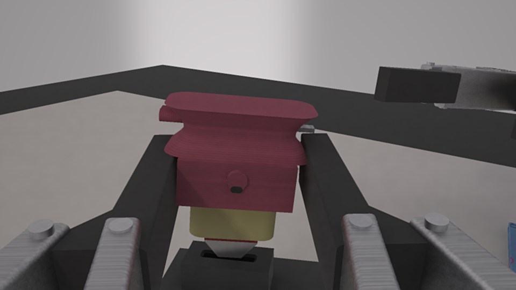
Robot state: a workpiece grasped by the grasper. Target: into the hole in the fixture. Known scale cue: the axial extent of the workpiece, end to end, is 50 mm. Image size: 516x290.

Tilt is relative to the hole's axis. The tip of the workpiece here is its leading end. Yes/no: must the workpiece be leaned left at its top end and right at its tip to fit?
yes
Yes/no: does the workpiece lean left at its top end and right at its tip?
no
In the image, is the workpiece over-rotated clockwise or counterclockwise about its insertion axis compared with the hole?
counterclockwise
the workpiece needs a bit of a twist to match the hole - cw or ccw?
cw
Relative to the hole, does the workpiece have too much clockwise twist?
No.
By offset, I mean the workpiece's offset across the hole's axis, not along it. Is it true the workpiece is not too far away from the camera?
Yes
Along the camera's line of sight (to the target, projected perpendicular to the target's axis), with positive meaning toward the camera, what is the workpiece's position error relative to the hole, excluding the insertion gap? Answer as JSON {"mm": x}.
{"mm": 2.2}
